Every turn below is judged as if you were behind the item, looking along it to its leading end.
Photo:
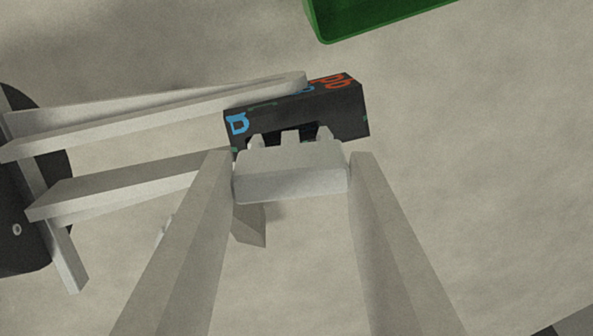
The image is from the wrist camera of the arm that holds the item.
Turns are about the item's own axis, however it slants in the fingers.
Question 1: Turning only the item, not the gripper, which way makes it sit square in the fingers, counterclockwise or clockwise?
Clockwise
